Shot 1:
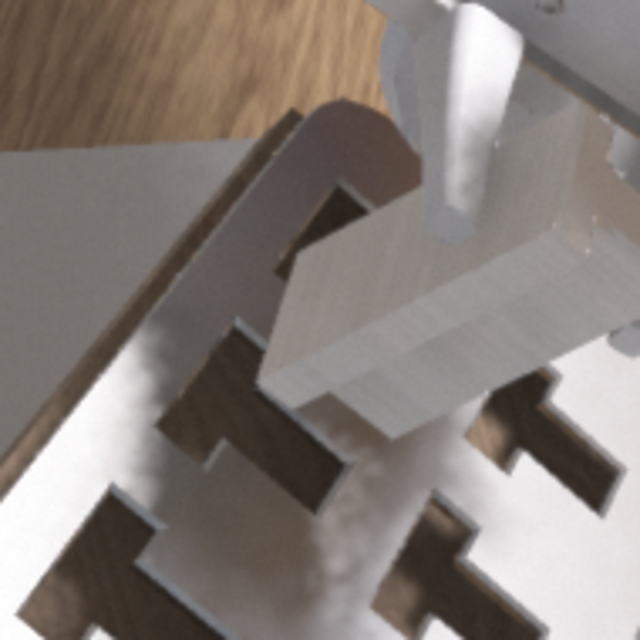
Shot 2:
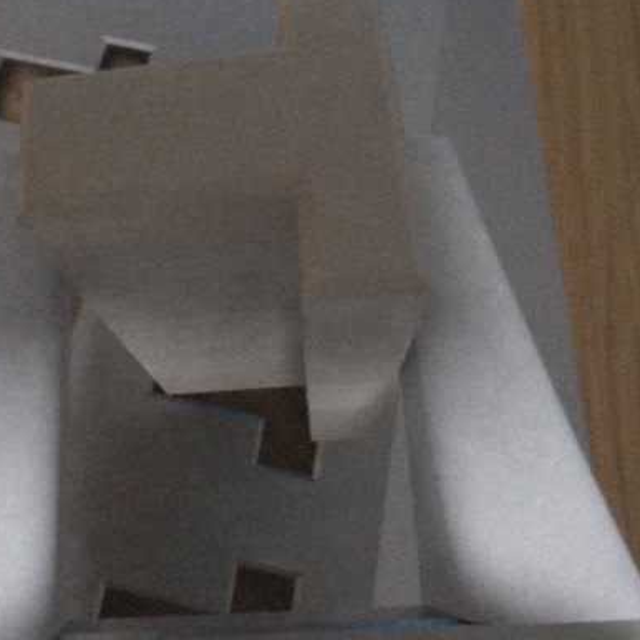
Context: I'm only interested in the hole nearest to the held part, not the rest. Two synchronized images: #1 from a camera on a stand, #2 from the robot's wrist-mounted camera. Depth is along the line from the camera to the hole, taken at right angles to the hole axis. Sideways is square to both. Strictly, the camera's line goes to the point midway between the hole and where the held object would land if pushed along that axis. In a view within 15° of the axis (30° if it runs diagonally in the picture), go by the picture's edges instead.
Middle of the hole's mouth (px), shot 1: [267, 430]
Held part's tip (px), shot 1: [335, 366]
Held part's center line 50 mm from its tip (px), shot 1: [541, 261]
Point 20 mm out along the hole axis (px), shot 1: [332, 376]
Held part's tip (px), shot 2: [260, 348]
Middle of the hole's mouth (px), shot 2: [243, 370]
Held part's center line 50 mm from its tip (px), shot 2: [228, 225]
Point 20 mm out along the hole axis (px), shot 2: [253, 349]
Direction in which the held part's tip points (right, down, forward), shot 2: [0.17, 0.38, 0.91]
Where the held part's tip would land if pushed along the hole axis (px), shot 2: [248, 372]
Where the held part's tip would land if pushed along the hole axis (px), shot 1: [263, 426]
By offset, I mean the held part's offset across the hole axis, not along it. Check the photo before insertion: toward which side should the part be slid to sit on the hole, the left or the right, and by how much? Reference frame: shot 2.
The left, 1.0 mm
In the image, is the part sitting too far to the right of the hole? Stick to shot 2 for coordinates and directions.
Yes
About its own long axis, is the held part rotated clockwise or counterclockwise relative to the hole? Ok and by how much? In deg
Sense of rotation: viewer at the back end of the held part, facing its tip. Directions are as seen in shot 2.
Counterclockwise, 15°
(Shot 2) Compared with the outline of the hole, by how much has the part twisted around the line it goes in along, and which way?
Anticlockwise, 15°.
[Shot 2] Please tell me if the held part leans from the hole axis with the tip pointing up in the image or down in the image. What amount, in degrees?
Down, 3°
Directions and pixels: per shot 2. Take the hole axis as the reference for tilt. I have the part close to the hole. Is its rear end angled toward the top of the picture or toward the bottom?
Top
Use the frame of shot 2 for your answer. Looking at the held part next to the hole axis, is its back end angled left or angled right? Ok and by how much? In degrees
Left, 10°
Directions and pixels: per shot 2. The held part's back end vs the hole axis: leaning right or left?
Left
